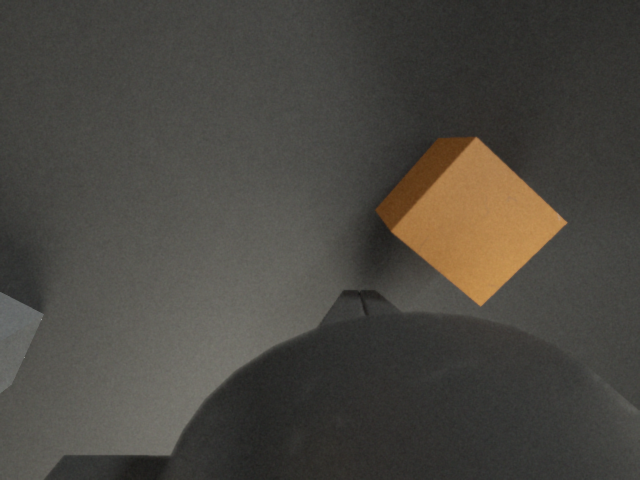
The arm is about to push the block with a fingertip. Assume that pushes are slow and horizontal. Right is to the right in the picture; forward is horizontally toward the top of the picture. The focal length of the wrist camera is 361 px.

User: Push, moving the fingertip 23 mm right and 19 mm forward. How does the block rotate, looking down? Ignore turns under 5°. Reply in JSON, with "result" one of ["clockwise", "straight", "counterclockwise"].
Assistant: {"result": "counterclockwise"}
